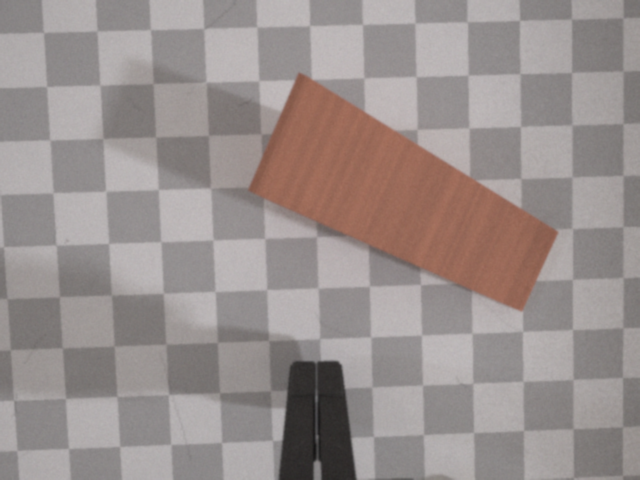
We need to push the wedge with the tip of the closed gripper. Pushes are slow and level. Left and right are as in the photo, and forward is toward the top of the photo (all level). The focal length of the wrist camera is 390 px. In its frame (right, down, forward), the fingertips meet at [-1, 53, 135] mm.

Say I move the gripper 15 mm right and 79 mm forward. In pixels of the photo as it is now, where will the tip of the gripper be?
[360, 162]

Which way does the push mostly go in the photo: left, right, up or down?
up

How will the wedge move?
It slides, and turns clockwise by about 30° (seen from above).
